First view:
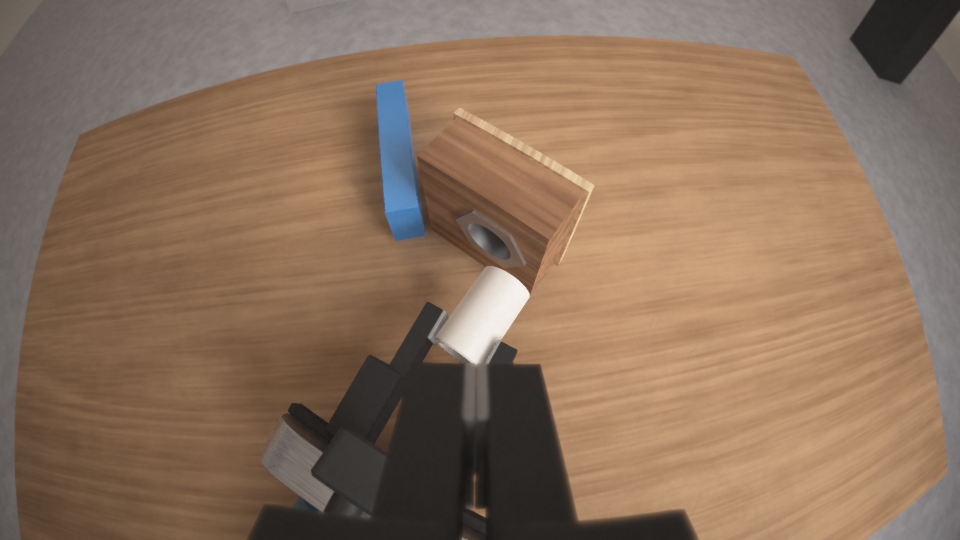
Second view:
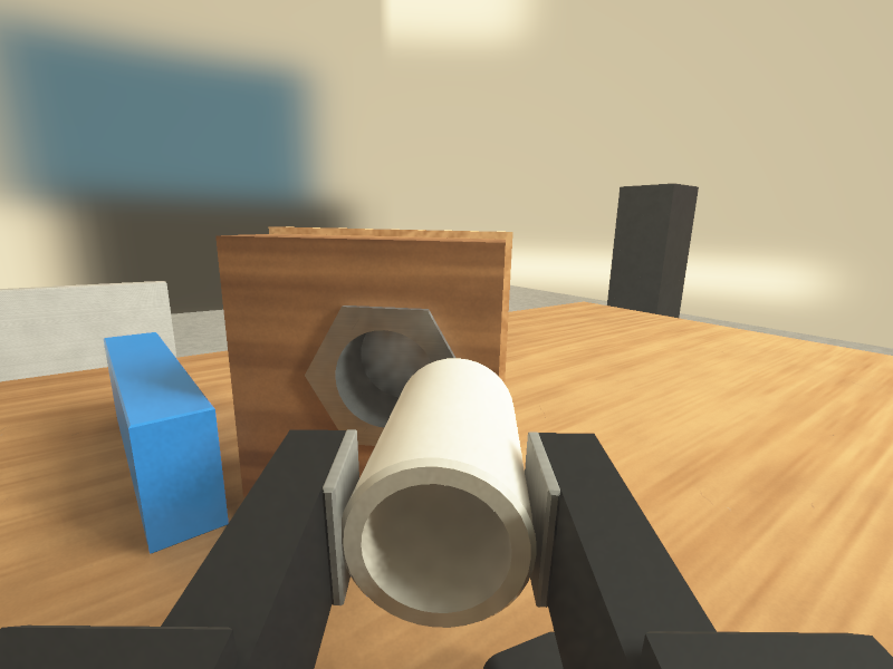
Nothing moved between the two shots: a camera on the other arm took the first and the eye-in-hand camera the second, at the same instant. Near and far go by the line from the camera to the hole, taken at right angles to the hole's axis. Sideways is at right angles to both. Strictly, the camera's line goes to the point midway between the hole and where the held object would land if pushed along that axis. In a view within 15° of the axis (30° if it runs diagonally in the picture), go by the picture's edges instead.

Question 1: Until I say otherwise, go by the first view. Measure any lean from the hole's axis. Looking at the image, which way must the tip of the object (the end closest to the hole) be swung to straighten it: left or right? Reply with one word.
right

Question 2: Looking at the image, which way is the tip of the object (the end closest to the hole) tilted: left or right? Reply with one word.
left

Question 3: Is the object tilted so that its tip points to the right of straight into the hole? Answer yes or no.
no

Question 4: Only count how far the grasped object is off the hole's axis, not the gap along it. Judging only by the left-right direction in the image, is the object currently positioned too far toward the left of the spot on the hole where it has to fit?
No

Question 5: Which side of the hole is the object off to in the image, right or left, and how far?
Right, 21.9 mm

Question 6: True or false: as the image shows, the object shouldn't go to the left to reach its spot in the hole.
False
